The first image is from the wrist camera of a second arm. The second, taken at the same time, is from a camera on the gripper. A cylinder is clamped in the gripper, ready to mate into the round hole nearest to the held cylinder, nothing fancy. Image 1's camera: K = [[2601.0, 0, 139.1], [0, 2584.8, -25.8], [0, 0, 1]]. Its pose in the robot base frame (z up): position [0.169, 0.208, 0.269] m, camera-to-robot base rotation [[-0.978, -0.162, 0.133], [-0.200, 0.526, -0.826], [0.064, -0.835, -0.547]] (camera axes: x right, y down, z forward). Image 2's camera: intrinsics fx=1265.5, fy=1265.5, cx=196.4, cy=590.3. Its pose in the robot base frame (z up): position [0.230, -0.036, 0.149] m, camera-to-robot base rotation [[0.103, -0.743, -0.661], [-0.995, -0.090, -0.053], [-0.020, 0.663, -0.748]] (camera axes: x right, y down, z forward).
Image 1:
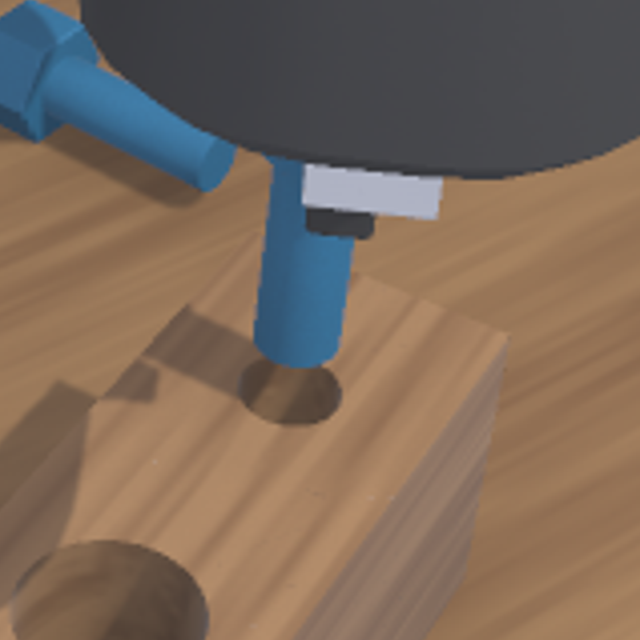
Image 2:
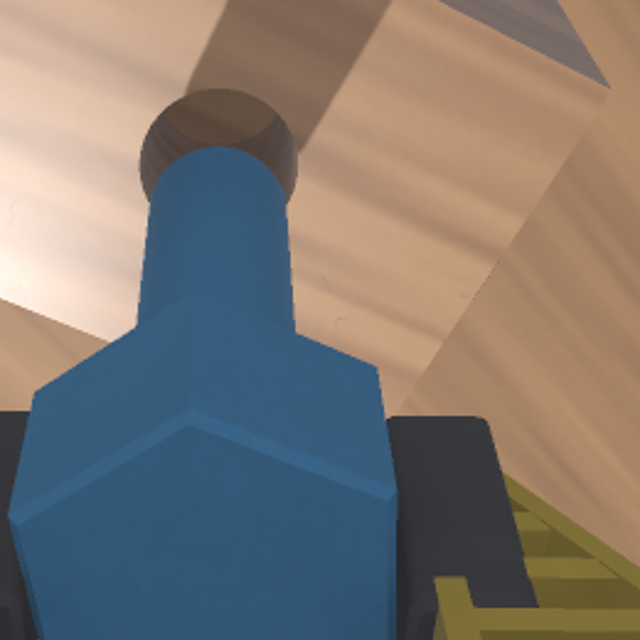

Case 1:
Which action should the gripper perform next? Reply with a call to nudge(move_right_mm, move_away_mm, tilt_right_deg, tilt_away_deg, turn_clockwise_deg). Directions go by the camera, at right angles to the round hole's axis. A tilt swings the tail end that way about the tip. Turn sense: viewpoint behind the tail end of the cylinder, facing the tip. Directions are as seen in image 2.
nudge(0.0, 0.0, 0, 0, 0)
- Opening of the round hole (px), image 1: (289, 390)
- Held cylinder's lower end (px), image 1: (296, 338)
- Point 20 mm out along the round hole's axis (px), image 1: (305, 269)
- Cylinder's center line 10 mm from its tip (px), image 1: (304, 277)
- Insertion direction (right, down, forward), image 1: [-0.06, 0.83, 0.55]
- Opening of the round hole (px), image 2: (218, 168)
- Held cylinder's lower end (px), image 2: (217, 214)
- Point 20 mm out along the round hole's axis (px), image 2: (216, 282)
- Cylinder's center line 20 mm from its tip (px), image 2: (215, 345)
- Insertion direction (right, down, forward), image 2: [0.02, -0.66, 0.75]
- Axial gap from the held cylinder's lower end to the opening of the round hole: 9 mm
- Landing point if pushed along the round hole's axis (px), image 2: (218, 168)
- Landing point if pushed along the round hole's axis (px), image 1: (289, 390)
